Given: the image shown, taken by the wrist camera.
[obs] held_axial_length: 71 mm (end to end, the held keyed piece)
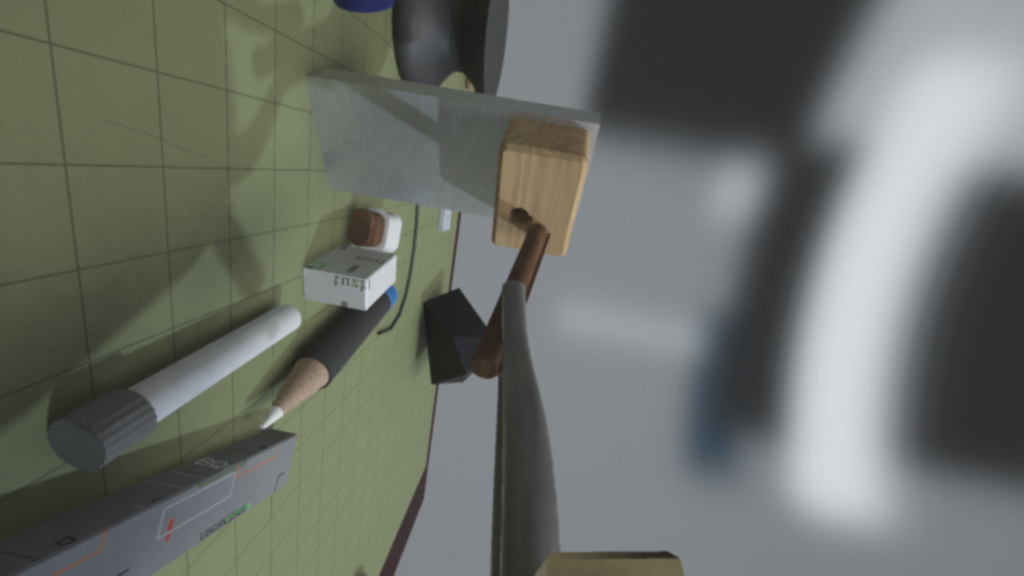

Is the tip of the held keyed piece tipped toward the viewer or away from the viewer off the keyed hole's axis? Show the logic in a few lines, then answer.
Tip at (538, 231)
50 mm back along its center line: (504, 316)
If it were straight, that would be at (520, 327)
The difference has a component of 6.3 px toward the viewer
At about 2.21 px/mm, that's 6.3 / 2.21 = 2.9 mm
Its back end leans asin(2.9 / 50) = 3° that way, so its tip points away from the viewer
Answer: Away
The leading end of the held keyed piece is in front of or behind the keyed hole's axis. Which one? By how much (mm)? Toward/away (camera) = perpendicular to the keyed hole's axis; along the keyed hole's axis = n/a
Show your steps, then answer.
Tip at (538, 231), keyed hole at (519, 216)
Gap along the axis ≈ 0.8 mm
Pushed straight in, it lands at (538, 230)
Its miss has a component of 10.0 px away from the viewer
Scale that way ≈ 2.15 px/mm
Offset = 10.0 / 2.15 = 4.7 mm
Answer: Behind, 4.7 mm
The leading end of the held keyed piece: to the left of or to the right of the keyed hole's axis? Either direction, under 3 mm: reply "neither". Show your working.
Tip at (538, 231), keyed hole at (519, 216)
Gap along the axis ≈ 0.8 mm
Pushed straight in, it lands at (538, 230)
Its miss has a component of 22.0 px to the right
Scale that way ≈ 2.59 px/mm
Offset = 22.0 / 2.59 = 8.5 mm
Answer: Right
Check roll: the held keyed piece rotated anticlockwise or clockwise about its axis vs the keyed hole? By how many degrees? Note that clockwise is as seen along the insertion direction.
Clockwise, 4 degrees
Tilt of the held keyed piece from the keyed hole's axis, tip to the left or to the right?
Right
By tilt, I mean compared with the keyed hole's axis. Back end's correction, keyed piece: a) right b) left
a
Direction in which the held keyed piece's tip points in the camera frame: [0.25, -0.61, 0.75]
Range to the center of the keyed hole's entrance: 16.2 cm
